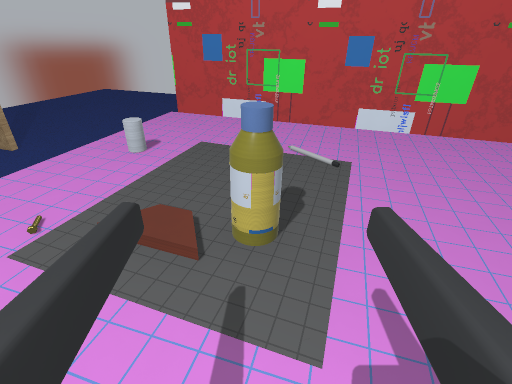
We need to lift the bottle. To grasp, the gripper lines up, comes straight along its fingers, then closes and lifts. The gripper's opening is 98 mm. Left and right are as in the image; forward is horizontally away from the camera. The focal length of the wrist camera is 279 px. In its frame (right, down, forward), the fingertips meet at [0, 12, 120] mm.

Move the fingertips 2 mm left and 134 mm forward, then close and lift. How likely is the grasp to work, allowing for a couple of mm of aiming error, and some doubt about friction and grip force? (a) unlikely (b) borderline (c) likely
a
